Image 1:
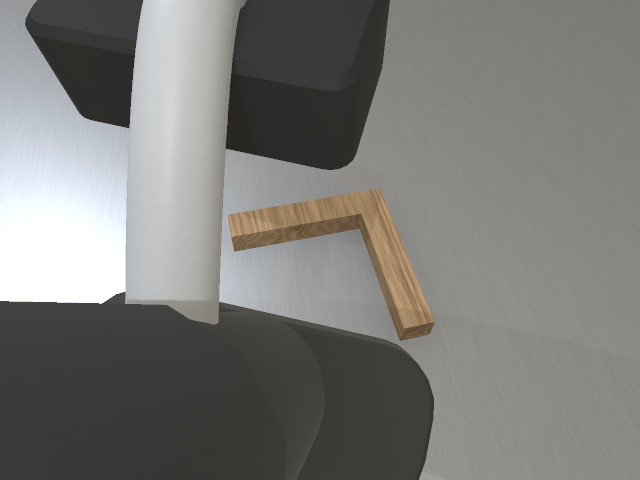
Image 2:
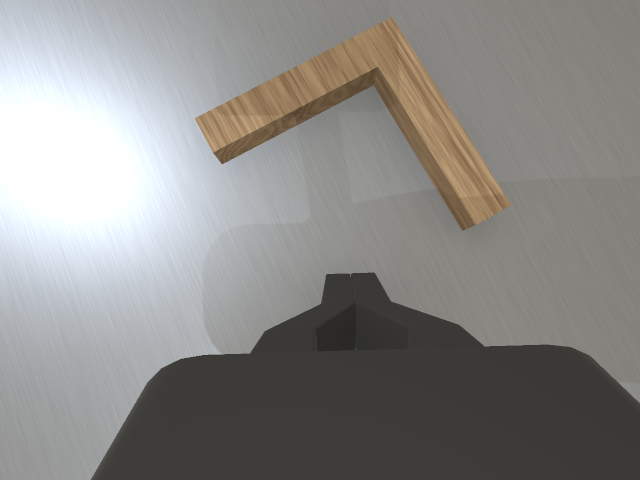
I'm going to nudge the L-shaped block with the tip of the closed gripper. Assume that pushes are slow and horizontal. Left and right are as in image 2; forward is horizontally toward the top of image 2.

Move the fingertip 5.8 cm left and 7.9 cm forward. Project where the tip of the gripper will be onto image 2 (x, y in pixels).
[192, 83]

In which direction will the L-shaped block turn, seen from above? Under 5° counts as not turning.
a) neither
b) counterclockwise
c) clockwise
c
